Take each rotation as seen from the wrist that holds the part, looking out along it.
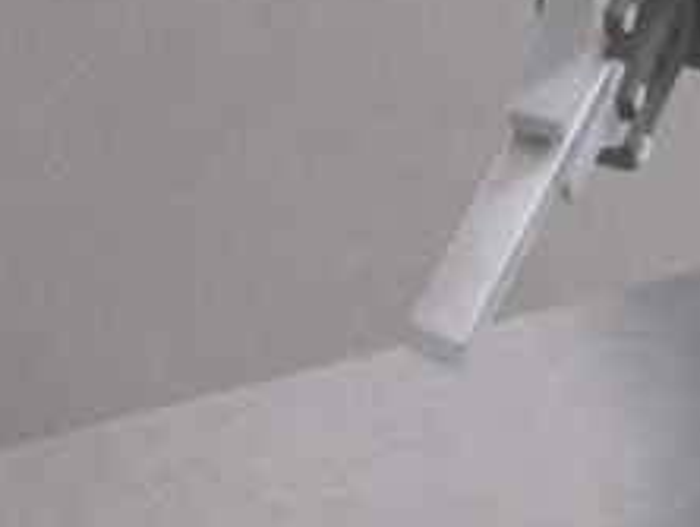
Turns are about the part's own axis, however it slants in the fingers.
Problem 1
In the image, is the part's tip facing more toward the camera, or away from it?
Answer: toward

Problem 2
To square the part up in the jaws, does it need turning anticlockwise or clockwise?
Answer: clockwise
